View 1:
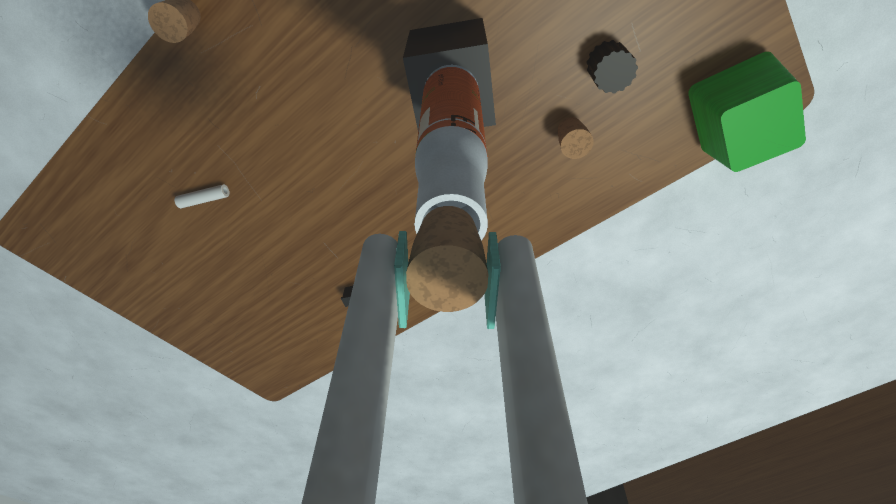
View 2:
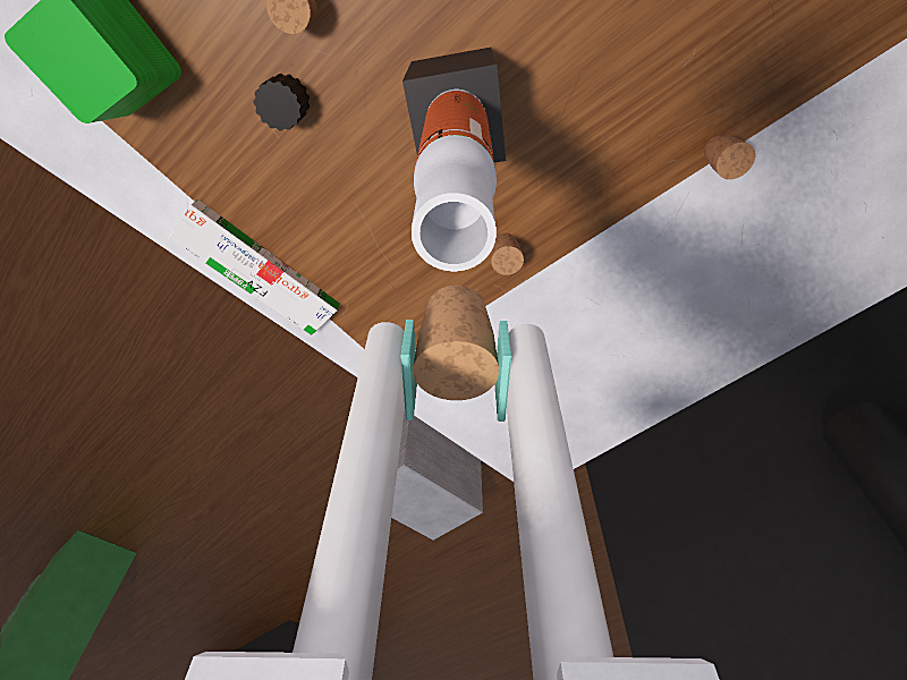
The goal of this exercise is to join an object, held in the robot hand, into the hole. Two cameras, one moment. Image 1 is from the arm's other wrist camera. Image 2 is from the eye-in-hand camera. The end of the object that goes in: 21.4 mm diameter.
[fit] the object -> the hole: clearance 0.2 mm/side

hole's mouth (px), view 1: (451, 225)
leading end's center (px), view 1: (448, 230)
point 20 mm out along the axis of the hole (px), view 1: (451, 259)
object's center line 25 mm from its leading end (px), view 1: (447, 276)
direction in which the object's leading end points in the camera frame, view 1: [0.02, -0.55, 0.83]
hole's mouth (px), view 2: (453, 234)
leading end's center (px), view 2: (456, 308)
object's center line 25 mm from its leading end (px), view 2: (456, 368)
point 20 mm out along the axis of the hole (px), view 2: (453, 265)
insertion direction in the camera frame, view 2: [0.01, -0.61, 0.79]
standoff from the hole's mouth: 22 mm
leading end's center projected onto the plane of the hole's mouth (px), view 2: (456, 272)
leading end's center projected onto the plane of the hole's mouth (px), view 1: (448, 193)
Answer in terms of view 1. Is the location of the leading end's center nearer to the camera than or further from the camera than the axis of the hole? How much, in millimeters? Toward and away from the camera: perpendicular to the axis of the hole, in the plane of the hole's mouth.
nearer, 14 mm
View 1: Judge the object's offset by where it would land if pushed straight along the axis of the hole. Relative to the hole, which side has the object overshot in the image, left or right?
Left
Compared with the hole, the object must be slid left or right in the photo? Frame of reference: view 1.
Right
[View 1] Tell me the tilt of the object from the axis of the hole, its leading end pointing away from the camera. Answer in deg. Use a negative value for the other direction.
5.3
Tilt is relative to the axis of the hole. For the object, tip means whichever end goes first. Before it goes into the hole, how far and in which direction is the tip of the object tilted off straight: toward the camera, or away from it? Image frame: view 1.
5.3° away from the camera
